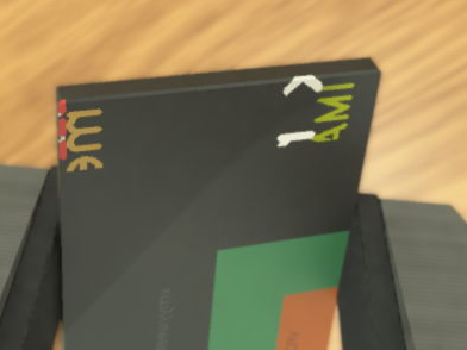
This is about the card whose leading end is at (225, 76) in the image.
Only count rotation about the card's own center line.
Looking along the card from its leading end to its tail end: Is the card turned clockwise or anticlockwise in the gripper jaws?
anticlockwise
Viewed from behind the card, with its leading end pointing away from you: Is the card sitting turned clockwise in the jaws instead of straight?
yes
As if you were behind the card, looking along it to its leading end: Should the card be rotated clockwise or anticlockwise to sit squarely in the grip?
anticlockwise
